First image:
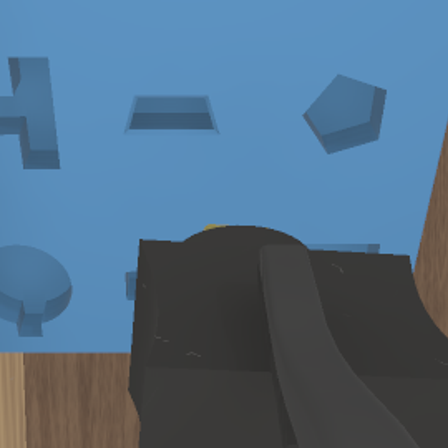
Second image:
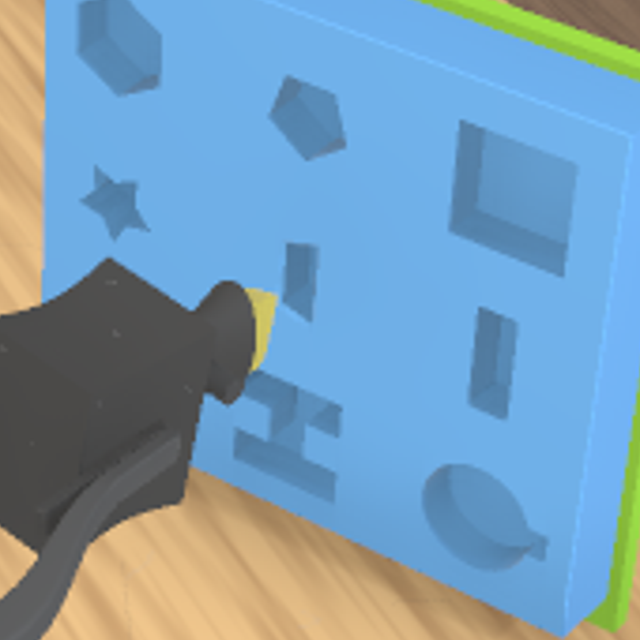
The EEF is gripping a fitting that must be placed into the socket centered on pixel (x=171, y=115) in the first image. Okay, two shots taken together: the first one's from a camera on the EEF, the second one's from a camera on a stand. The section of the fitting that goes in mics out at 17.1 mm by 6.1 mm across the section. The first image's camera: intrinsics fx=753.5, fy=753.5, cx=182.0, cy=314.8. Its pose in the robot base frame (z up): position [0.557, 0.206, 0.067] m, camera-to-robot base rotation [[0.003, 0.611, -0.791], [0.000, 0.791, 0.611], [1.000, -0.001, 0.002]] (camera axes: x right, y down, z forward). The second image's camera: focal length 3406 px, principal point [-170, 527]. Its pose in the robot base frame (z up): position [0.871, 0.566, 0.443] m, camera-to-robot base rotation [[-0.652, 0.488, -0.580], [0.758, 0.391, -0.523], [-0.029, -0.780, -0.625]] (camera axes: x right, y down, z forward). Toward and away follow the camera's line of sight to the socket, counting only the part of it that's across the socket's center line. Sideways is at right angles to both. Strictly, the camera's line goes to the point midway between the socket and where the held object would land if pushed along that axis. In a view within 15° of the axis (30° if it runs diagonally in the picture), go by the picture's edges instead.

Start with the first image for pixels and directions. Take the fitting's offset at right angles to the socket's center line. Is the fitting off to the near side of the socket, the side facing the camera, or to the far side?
far

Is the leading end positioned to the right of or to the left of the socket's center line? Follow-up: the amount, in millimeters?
right, 11.8 mm

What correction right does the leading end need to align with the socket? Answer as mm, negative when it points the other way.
-11.8

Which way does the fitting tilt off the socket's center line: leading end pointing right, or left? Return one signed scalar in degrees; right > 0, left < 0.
-4.2

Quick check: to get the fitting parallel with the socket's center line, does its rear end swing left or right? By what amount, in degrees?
left, 4.2°

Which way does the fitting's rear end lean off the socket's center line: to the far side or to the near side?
near side

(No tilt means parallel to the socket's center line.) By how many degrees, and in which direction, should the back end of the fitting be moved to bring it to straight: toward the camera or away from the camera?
6.3°, away from the camera

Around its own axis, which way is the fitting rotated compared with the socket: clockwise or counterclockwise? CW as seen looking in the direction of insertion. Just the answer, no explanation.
clockwise

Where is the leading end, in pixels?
[236, 238]

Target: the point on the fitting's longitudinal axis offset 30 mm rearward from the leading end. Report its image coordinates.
[261, 320]

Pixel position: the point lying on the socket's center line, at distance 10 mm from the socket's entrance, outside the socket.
[170, 135]

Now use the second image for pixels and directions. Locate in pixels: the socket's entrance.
[296, 281]

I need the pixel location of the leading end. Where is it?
[261, 319]

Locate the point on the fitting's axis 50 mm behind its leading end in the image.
[73, 418]

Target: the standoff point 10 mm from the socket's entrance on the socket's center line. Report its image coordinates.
[267, 304]

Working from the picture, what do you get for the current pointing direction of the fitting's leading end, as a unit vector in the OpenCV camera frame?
[0.73, -0.39, 0.56]

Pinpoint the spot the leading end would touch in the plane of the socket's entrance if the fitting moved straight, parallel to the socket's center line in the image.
[352, 249]

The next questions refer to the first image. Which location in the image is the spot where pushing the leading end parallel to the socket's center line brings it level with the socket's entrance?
[228, 166]

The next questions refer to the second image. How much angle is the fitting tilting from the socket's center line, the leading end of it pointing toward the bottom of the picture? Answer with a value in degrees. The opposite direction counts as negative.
7.5

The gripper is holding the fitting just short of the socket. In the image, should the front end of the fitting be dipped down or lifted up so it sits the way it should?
up
